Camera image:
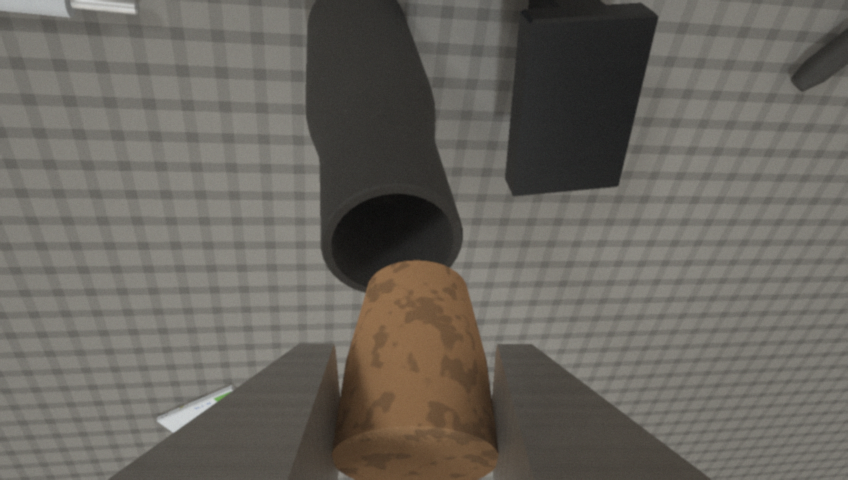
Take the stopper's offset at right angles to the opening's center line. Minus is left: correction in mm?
-3 mm

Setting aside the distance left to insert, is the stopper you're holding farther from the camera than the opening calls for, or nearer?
Farther

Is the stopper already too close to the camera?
No

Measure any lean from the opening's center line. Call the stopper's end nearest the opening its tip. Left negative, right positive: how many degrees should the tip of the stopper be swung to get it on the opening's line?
-9.5°

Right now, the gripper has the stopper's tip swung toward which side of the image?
Right

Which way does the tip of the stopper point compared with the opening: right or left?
Right

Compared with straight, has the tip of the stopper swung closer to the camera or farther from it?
closer
